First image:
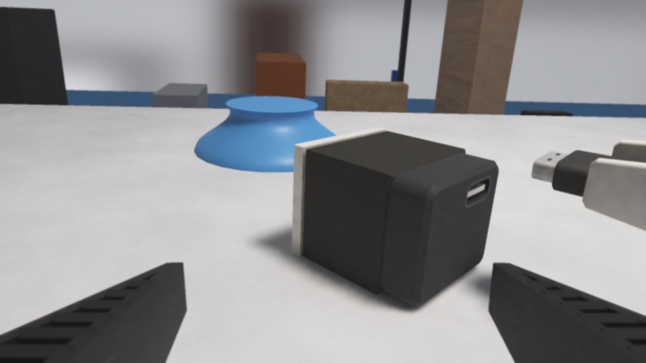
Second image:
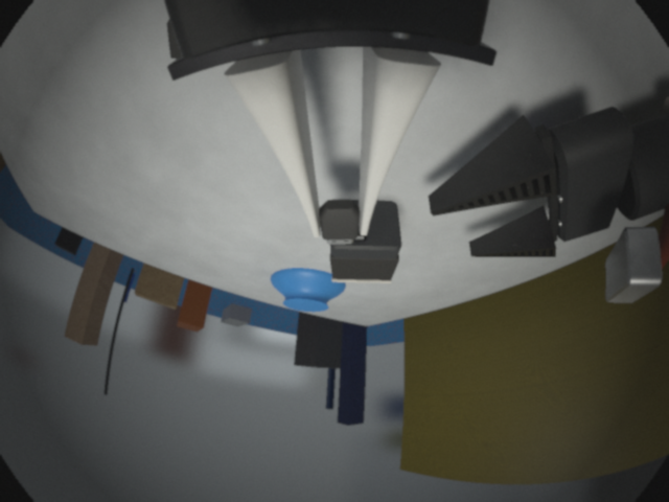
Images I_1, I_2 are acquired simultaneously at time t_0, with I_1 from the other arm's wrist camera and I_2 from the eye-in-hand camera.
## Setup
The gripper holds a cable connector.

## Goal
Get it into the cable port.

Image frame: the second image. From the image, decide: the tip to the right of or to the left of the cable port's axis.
Left
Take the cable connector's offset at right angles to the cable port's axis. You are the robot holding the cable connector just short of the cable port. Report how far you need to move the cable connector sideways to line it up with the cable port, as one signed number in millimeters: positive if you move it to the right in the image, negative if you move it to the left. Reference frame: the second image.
+9.4 mm
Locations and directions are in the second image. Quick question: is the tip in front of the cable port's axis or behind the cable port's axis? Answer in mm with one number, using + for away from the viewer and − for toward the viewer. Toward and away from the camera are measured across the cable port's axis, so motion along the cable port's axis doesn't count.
-12.1
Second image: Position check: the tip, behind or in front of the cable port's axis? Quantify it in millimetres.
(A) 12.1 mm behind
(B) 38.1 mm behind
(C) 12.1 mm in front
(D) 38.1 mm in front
C
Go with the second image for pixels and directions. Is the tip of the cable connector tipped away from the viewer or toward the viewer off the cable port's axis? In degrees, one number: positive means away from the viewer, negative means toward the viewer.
1.3
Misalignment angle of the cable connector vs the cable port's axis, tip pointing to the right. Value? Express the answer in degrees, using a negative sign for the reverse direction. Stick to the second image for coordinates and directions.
-1.1
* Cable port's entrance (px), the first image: (478, 191)
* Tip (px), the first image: (541, 164)
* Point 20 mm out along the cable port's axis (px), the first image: (535, 208)
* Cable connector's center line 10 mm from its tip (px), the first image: (573, 170)
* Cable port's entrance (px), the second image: (354, 236)
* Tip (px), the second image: (339, 239)
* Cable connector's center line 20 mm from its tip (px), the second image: (339, 220)
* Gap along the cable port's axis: 16.2 mm
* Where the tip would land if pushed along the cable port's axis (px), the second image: (340, 252)
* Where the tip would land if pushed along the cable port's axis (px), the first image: (495, 153)
